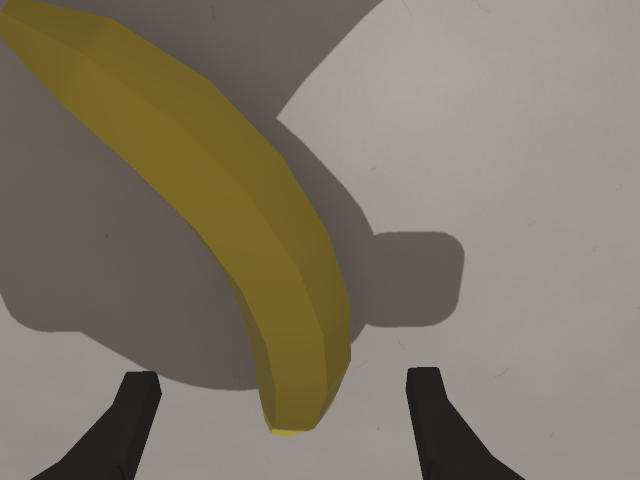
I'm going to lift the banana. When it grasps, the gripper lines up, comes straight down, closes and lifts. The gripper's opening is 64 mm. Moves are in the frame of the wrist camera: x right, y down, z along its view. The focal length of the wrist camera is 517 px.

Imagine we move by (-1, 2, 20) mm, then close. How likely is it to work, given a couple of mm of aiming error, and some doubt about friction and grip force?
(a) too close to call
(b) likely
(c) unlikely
b
